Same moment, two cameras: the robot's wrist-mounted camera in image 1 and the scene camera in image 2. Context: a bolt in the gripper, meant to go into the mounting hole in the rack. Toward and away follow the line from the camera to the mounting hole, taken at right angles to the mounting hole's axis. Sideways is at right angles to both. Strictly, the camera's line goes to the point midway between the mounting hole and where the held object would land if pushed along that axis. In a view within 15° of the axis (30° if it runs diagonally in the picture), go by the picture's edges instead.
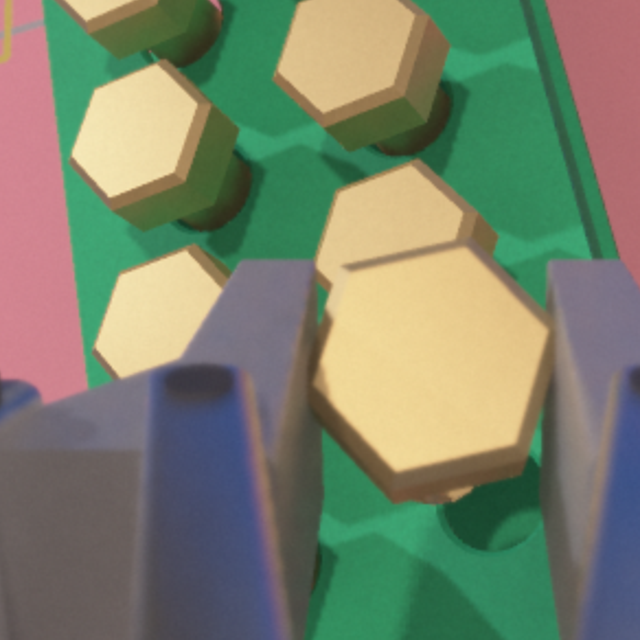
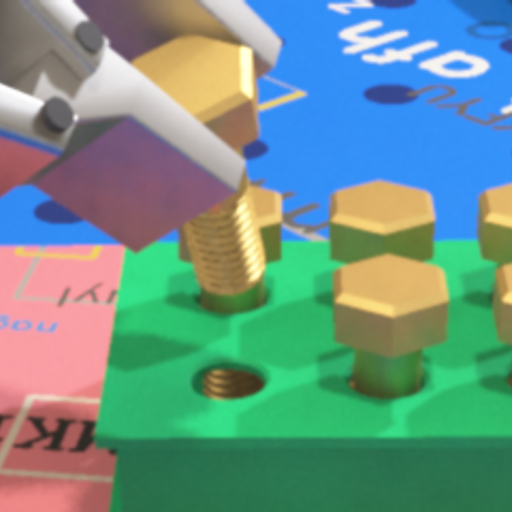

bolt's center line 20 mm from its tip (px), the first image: (431, 413)
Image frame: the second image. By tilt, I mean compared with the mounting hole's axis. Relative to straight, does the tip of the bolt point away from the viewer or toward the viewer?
away
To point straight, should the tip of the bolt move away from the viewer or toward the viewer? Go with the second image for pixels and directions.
toward
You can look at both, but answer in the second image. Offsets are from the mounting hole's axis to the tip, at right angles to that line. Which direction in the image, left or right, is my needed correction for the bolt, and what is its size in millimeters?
Left, 1 mm
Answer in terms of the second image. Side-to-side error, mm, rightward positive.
1 mm
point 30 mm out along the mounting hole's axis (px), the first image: (398, 440)
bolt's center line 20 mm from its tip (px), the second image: (211, 183)
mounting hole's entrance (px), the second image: (228, 377)
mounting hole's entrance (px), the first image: (492, 495)
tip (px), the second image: (231, 271)
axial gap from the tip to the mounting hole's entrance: 21 mm
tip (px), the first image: (431, 451)
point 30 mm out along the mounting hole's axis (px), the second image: (224, 218)
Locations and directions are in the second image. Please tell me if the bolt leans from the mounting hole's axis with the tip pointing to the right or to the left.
right
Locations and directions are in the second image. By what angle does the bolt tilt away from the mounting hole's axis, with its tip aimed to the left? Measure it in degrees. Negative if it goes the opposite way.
-8
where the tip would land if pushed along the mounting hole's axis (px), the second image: (233, 378)
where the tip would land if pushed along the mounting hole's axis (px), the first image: (492, 487)
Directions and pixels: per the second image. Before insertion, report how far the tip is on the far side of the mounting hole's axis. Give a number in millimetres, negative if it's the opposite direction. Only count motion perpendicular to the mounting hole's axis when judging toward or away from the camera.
0
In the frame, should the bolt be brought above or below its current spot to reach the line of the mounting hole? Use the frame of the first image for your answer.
Below
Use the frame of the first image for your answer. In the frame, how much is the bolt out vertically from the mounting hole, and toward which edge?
1 mm, toward the top edge
